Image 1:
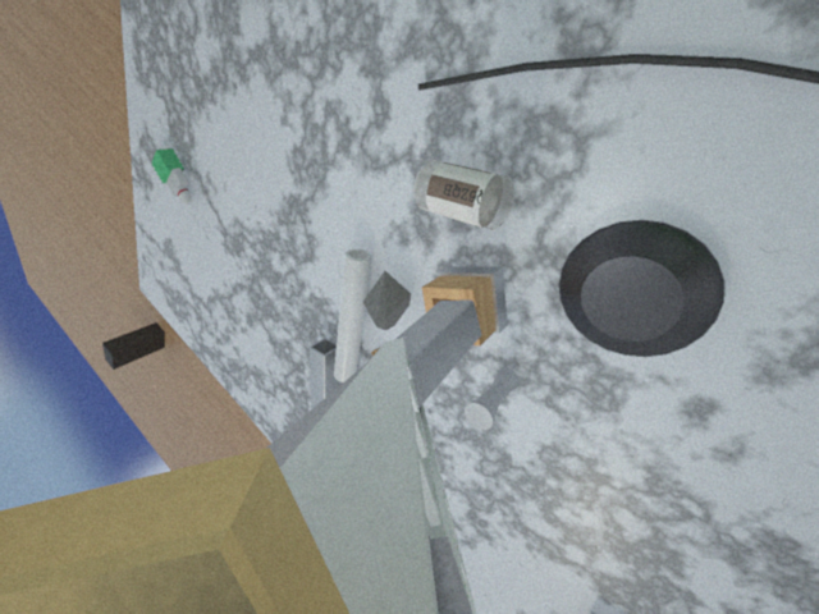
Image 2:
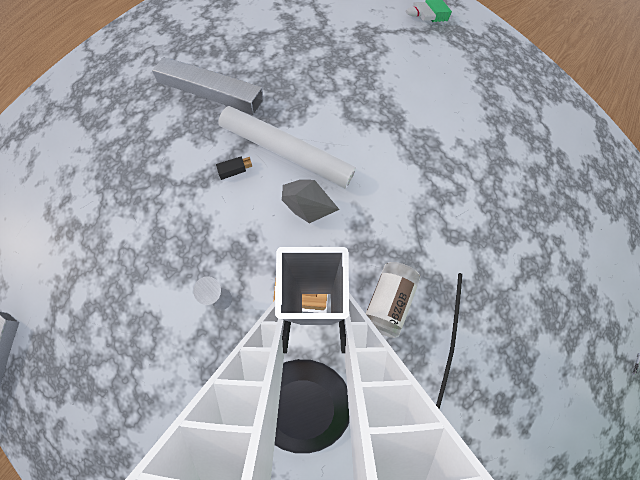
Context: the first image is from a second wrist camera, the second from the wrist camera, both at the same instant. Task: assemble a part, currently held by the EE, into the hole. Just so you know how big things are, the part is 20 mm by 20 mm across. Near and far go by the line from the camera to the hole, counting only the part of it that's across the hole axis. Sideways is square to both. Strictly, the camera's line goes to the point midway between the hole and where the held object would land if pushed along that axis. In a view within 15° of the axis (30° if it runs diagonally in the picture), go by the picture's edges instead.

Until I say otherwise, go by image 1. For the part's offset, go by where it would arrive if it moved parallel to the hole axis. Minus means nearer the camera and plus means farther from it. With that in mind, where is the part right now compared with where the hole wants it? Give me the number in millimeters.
-22.3 mm
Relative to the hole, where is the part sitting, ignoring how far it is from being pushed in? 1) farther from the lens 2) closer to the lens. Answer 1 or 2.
2
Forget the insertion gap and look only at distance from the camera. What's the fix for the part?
Move it away from the camera.
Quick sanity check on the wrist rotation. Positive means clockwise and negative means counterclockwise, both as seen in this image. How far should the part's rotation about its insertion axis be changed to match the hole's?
5°
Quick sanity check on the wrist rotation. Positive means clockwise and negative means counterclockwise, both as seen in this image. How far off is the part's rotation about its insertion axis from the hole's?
-5°
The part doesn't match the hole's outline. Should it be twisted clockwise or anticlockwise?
clockwise
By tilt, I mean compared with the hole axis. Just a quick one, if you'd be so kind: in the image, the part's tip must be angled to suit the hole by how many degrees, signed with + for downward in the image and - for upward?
+4°
